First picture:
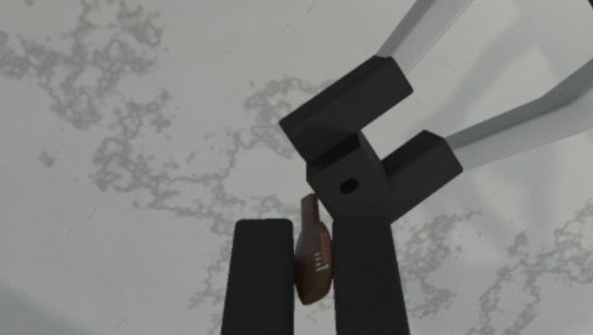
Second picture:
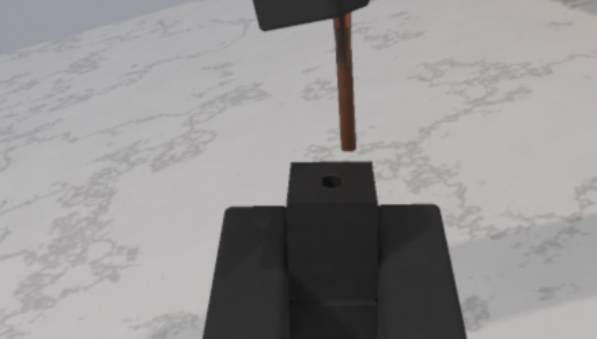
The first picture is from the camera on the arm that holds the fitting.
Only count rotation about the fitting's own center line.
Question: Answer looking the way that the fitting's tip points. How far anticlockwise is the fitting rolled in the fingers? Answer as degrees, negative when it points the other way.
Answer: 31.3
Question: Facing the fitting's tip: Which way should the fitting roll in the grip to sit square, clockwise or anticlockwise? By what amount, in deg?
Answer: 31.3 deg anticlockwise
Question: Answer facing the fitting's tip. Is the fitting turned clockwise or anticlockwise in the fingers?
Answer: clockwise
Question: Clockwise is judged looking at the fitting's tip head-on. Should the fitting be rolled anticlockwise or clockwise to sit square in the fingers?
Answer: anticlockwise
